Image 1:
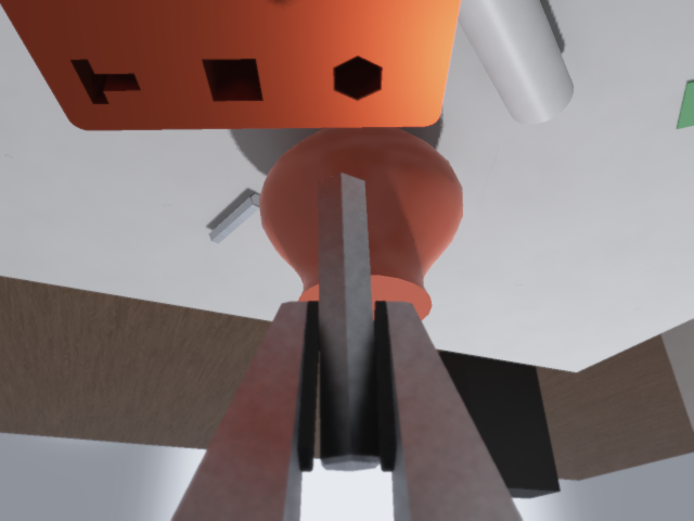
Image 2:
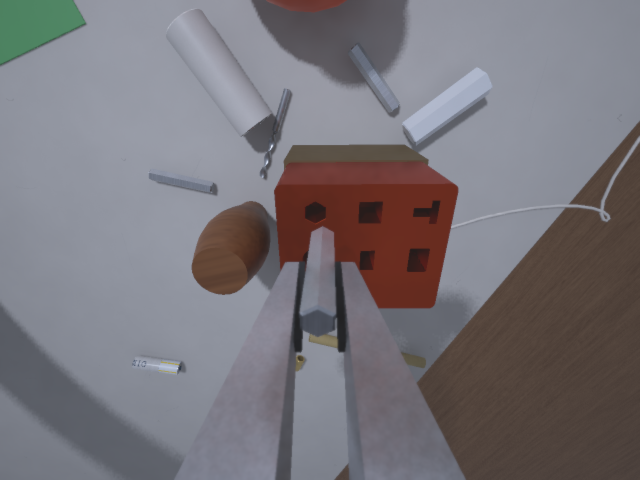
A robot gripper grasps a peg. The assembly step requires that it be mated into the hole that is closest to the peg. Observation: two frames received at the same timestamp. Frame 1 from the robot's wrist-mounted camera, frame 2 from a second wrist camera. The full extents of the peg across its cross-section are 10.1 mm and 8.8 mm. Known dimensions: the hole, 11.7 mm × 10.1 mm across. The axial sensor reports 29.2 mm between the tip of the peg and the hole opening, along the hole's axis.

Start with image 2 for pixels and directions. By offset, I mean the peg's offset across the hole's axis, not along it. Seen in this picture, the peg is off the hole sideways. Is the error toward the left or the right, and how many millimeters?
Toward the right, 3.7 mm
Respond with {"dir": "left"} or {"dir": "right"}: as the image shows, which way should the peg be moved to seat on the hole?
{"dir": "left"}
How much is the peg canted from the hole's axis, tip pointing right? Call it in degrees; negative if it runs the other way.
+1
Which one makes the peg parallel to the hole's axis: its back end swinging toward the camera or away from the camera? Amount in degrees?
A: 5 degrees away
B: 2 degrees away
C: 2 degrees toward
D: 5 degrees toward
B
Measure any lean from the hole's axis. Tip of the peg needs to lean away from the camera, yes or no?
No
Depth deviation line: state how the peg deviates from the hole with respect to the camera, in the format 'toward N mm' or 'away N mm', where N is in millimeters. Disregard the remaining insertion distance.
toward 1.1 mm
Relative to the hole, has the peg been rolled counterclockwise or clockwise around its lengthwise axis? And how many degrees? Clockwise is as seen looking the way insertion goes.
clockwise, 1 degree
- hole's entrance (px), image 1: [357, 79]
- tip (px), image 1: [341, 186]
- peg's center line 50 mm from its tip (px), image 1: [350, 460]
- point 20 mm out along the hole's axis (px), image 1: [359, 147]
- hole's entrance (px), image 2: [315, 213]
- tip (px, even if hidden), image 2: [322, 237]
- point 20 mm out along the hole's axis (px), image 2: [314, 230]
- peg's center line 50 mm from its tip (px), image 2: [317, 321]
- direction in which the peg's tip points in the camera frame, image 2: [0.03, -0.42, 0.91]
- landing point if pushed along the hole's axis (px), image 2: [322, 211]
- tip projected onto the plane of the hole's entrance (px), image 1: [340, 82]
